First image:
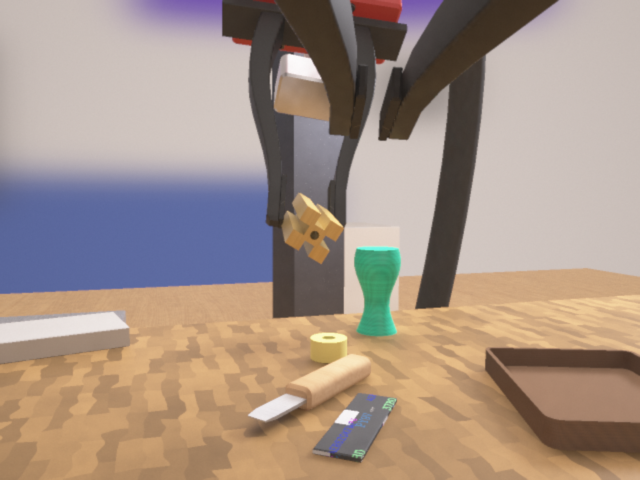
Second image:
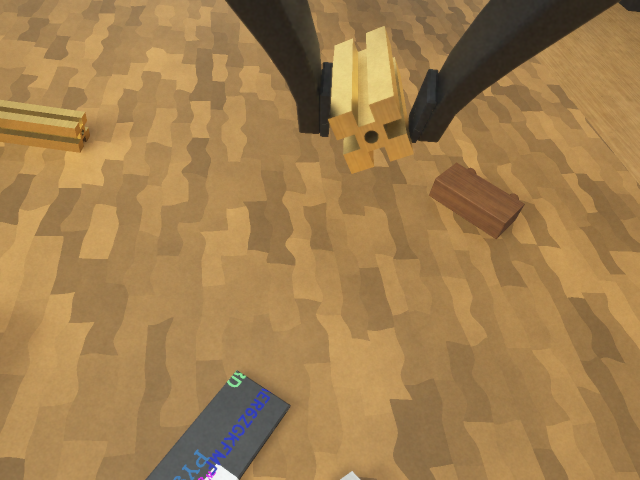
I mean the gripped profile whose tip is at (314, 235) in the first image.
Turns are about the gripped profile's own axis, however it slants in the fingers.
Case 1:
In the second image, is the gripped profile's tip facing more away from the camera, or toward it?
away
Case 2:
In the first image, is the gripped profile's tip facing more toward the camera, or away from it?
toward
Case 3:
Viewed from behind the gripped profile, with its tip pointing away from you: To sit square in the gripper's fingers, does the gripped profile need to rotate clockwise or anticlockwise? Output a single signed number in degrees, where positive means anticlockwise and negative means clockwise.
-25
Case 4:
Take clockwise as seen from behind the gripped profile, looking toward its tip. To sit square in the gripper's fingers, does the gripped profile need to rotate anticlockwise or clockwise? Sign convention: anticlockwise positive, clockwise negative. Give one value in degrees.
-25
